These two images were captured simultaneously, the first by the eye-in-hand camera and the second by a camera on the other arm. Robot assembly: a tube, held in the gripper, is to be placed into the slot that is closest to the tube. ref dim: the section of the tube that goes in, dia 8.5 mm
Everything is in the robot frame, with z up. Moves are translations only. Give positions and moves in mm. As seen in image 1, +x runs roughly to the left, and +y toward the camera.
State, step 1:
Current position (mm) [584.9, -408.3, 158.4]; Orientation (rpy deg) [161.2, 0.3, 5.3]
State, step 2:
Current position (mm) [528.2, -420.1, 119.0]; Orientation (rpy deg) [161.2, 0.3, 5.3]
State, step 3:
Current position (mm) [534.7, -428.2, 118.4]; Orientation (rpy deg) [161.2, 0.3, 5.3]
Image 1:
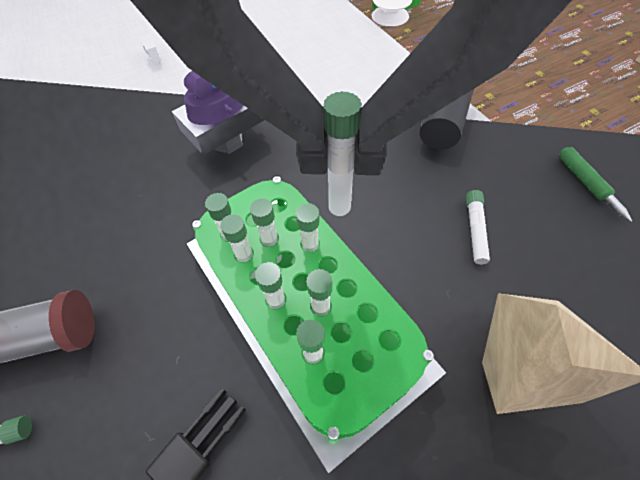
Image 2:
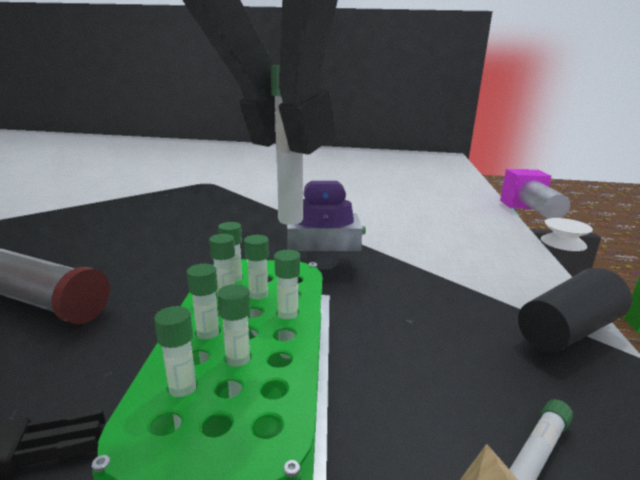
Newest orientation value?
[161.2, 0.3, 5.3]
